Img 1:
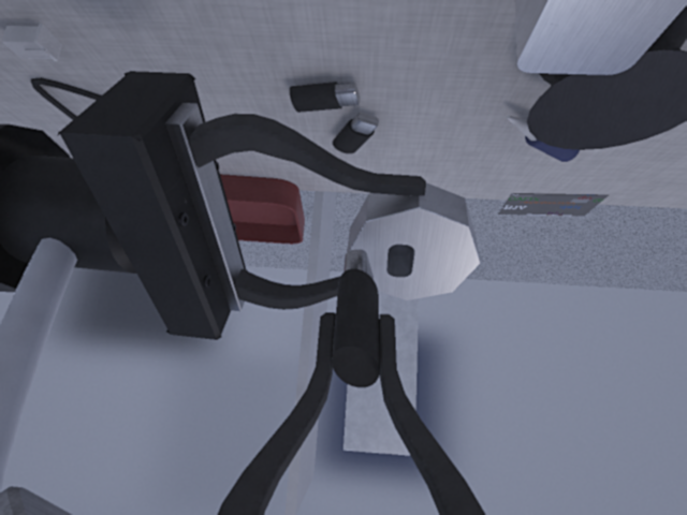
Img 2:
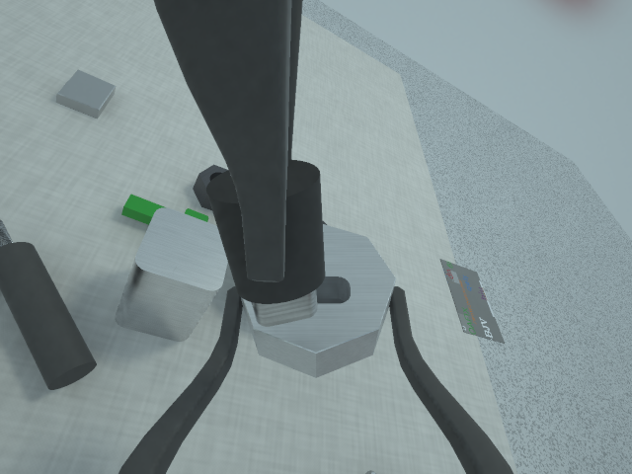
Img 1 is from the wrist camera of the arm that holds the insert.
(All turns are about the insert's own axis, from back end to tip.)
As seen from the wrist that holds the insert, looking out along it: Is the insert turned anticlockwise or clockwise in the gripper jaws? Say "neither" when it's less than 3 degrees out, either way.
anticlockwise
